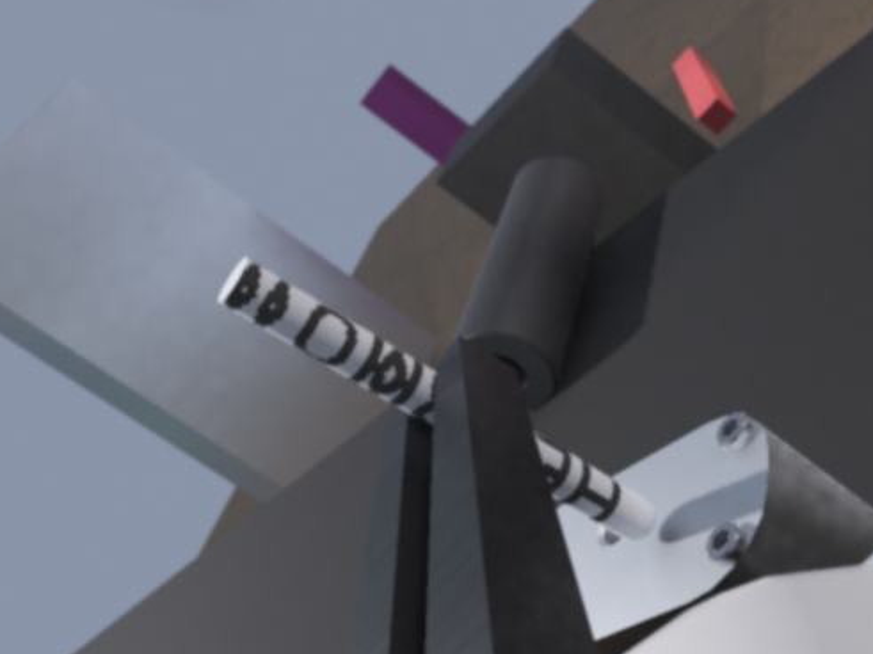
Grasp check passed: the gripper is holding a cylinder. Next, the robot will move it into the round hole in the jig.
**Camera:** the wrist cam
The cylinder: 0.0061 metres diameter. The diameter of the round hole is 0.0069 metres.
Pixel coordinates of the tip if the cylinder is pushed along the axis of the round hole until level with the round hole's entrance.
(656, 532)
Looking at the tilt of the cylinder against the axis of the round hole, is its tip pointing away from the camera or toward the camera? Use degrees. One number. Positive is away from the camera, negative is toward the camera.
6.1
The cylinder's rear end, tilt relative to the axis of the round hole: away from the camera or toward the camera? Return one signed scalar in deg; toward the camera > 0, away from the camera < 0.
6.1
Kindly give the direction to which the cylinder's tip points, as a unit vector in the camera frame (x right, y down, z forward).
[0.80, 0.52, 0.30]
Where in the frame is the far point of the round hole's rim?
(606, 515)
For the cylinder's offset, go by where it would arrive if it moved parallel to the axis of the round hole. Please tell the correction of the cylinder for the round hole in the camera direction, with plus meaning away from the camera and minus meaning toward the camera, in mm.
+10.9 mm
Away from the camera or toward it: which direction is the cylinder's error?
Toward the camera.
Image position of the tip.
(649, 527)
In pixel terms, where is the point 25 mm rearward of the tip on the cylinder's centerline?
(507, 443)
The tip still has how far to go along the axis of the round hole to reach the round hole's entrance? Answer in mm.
1.3 mm
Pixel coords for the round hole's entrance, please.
(615, 522)
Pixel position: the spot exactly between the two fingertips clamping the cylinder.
(450, 392)
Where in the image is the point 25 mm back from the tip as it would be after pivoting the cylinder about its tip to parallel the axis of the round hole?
(507, 427)
